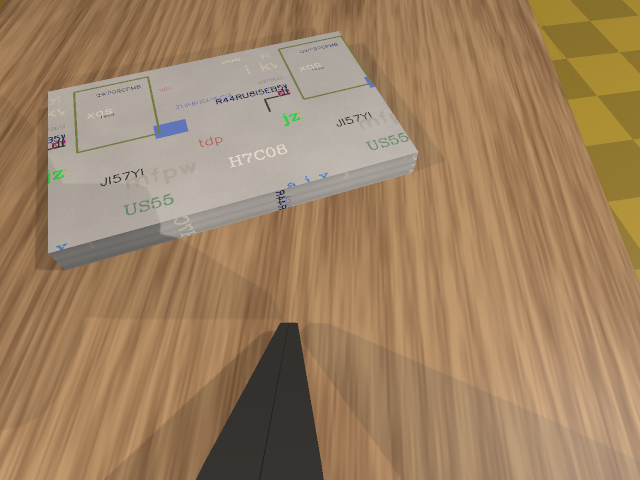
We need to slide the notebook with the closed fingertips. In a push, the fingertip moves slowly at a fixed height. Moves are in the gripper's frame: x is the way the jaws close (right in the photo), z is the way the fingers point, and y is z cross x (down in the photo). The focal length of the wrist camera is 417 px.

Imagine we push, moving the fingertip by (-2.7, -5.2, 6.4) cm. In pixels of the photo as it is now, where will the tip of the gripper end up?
(230, 140)

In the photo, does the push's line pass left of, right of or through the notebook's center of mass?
Through it

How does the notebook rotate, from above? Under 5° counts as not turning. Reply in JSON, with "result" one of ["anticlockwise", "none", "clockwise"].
{"result": "none"}

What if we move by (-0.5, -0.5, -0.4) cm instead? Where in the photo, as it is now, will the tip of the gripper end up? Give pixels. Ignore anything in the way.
(271, 317)

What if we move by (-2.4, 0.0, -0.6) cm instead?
(209, 337)
